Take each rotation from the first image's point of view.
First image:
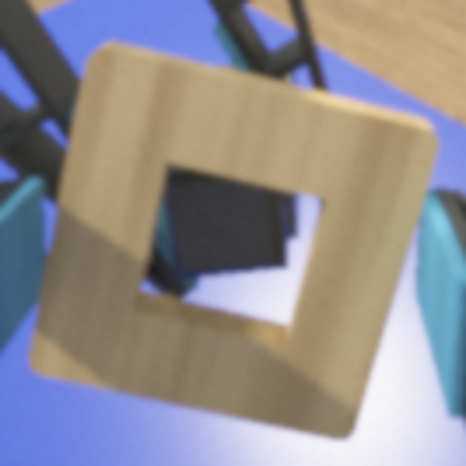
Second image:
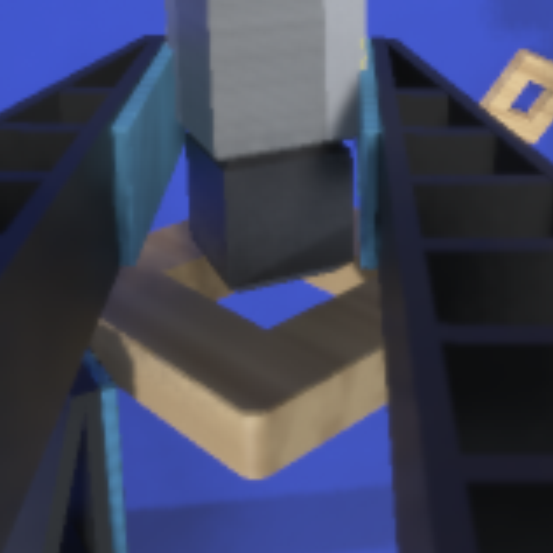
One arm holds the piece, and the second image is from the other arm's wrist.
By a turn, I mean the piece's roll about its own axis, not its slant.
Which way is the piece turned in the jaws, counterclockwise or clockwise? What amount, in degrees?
13° clockwise
